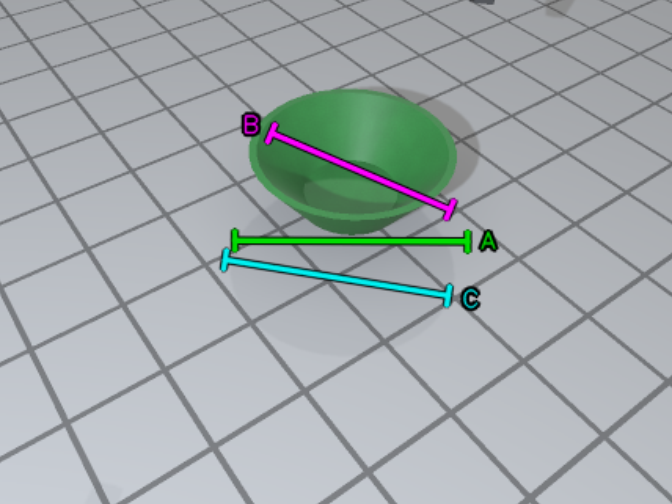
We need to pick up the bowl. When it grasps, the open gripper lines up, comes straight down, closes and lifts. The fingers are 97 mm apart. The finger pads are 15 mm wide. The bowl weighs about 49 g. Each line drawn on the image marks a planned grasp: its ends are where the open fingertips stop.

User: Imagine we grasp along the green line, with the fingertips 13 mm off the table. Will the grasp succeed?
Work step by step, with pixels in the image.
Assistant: Open fingertips: (234, 240) and (467, 241)
Way in: clear.
The fingers overlap it by 17 mm from their tips.
They only catch its edge, so the first finger pushes it aside.
Answer: No
